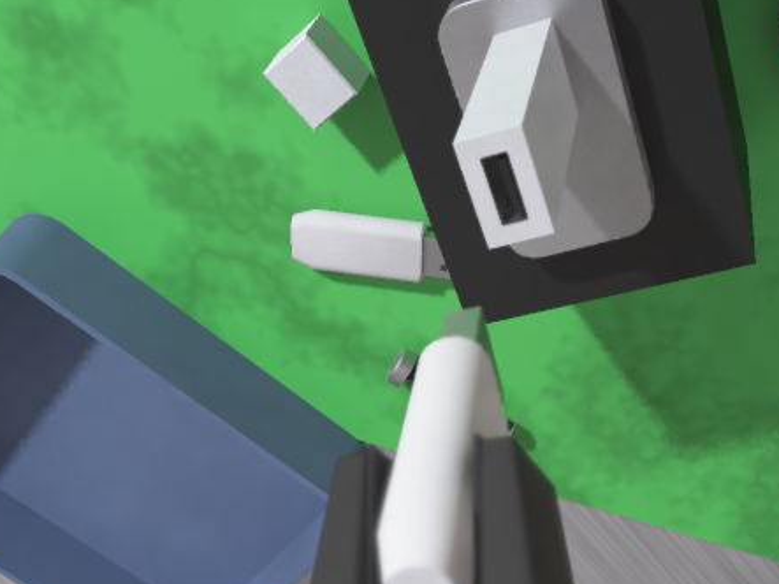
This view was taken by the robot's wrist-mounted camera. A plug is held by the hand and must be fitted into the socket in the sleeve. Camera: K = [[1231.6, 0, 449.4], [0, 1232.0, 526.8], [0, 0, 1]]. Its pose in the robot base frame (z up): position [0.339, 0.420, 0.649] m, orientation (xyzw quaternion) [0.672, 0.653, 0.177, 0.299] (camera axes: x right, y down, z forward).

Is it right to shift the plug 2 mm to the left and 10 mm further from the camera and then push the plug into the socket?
No. Swing the plug's rear end 2.5° to the left and 4.6° further from the camera, pivoting on its leading end. Twist it 4.3° anticlockwise, as seen from its rear end. Then make that move, and slide it straight in.

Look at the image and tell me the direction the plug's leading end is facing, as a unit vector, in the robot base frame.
[0.06, -0.07, -1.00]

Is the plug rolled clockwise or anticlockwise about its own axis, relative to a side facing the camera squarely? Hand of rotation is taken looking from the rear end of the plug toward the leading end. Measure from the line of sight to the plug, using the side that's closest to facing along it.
anticlockwise

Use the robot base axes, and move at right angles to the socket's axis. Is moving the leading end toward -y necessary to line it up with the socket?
yes

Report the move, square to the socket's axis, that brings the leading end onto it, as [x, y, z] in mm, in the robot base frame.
[9.2, -5.0, 0.0]

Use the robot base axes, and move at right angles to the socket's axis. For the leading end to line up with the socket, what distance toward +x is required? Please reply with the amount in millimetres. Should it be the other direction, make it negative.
9
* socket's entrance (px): (504, 189)
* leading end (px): (475, 354)
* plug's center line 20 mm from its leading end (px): (460, 444)
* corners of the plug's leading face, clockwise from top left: (443, 312), (481, 305), (504, 394), (468, 401)
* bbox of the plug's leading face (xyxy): [443, 305, 504, 401]
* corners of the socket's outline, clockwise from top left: (479, 158), (507, 150), (529, 219), (501, 226)
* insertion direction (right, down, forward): [0.15, -0.63, 0.76]
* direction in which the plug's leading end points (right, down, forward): [0.09, -0.58, 0.81]
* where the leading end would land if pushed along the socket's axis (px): (532, 133)
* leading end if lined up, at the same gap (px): (440, 418)
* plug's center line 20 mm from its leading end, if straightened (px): (448, 454)
